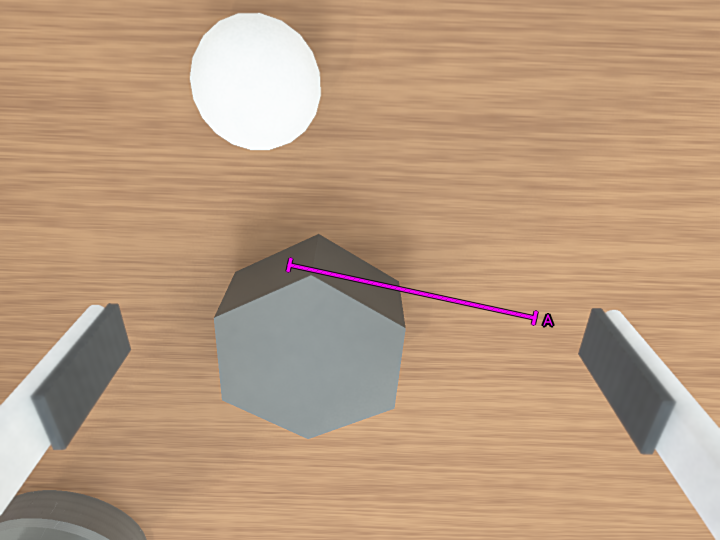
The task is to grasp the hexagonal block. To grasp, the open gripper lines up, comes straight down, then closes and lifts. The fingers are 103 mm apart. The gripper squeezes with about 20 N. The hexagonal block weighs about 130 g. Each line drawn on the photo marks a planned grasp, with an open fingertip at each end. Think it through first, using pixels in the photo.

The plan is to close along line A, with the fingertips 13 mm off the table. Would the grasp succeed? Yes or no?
Open fingertips: (289, 264) and (534, 318)
Way in: a finger hits the hexagonal block at (277, 307).
Answer: No
